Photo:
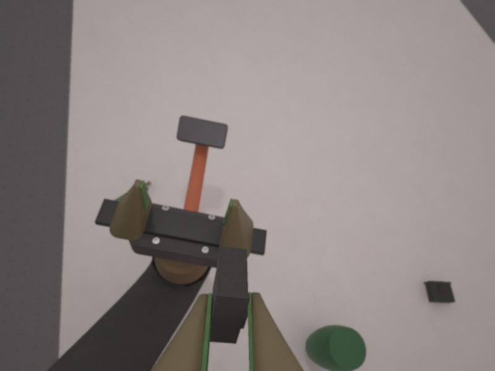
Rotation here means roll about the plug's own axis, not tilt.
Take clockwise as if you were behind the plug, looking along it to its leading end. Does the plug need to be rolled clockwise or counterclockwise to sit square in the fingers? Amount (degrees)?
Counterclockwise, 11°
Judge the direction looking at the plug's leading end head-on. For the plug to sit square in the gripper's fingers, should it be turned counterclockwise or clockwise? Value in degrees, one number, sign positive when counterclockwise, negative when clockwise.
-11
